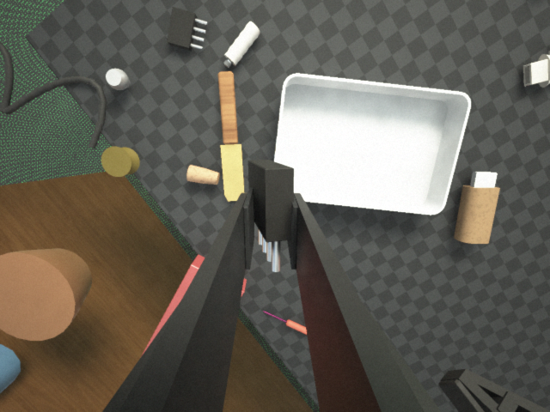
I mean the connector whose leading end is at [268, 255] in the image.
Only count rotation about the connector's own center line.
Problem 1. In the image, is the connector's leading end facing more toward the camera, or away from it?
away
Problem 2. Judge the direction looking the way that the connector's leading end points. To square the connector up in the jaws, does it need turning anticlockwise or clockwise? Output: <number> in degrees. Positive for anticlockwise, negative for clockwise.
-14
